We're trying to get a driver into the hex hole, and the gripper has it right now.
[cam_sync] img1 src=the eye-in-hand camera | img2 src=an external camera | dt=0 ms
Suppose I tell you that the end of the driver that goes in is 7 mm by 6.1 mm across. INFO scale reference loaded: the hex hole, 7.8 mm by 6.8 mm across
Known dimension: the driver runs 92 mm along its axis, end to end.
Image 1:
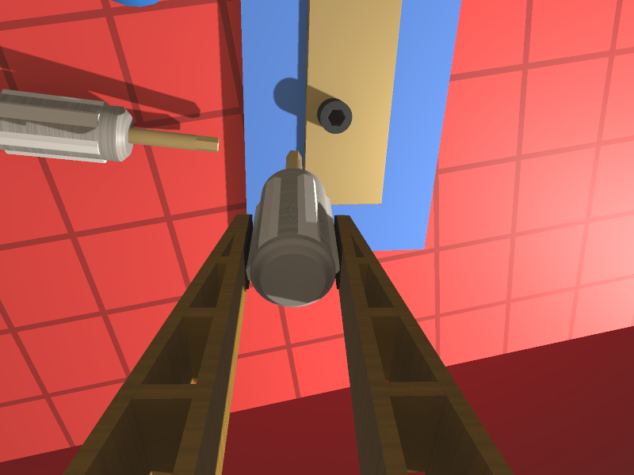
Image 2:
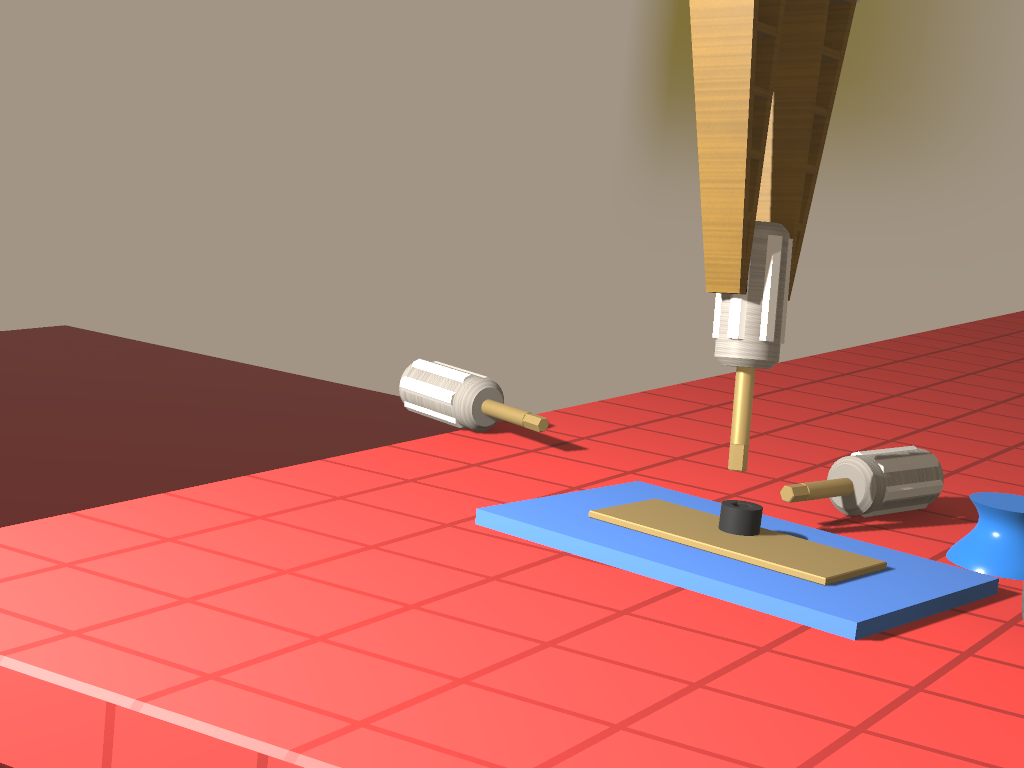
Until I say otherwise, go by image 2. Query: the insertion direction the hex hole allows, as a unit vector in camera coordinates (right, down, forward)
[-0.10, 0.98, 0.17]

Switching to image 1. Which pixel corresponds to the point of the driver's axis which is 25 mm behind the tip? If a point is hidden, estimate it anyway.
[293, 179]

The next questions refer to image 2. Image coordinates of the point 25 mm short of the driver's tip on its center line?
[742, 403]

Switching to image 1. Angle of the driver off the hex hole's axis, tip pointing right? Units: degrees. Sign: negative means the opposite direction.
7

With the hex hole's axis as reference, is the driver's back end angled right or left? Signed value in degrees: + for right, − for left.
-7

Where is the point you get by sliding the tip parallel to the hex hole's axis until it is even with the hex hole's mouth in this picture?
[292, 152]

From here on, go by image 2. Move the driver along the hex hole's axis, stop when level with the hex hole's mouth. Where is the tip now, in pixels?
[734, 489]

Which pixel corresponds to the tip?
[737, 470]

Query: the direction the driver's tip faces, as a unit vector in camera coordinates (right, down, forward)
[-0.08, 1.00, 0.01]

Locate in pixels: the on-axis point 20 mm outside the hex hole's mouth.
[749, 450]

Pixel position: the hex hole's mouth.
[742, 505]

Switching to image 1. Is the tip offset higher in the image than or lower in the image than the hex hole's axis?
Lower

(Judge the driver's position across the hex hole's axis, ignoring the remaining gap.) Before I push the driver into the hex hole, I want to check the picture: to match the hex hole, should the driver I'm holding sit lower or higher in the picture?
higher

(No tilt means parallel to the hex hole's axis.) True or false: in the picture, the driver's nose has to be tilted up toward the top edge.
False

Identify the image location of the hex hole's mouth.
[336, 117]

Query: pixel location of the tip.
[294, 156]
